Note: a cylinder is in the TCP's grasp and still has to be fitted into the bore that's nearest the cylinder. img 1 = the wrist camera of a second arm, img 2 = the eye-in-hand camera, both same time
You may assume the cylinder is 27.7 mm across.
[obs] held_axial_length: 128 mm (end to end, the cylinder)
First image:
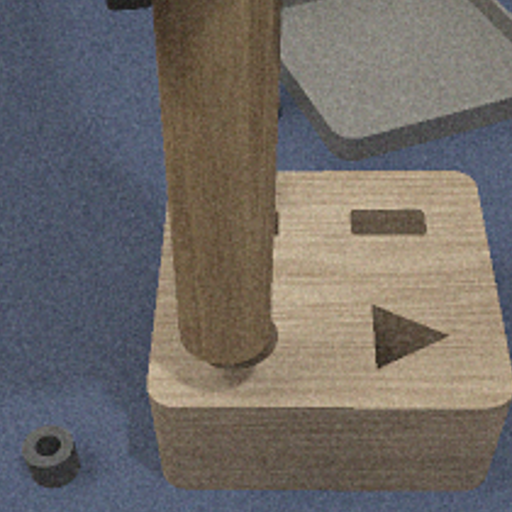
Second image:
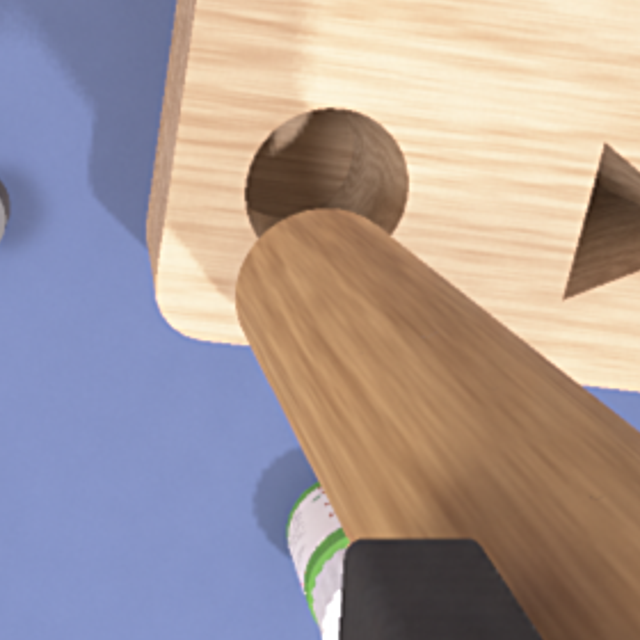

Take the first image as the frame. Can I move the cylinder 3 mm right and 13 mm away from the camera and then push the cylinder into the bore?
Yes. It's already straight, so go ahead.
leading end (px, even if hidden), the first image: [224, 334]
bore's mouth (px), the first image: [234, 336]
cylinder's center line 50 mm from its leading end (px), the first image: [221, 204]
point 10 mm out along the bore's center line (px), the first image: [233, 315]
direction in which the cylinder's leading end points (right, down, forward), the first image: [0.00, 0.61, 0.79]
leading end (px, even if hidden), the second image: [318, 290]
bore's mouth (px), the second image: [326, 191]
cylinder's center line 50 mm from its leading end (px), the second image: [406, 399]
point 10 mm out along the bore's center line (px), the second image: [338, 202]
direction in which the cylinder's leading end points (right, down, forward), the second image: [-0.03, -0.32, 0.95]
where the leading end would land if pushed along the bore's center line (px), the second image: [301, 266]
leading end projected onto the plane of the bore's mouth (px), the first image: [227, 368]
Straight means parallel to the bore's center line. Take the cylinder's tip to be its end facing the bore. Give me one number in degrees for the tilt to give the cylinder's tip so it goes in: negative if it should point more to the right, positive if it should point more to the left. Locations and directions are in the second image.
-1.8°
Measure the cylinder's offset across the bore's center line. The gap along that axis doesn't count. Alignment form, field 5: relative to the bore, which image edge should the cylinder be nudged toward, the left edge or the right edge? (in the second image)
Right edge
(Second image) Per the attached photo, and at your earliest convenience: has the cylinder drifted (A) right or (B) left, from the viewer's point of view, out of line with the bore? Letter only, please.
B
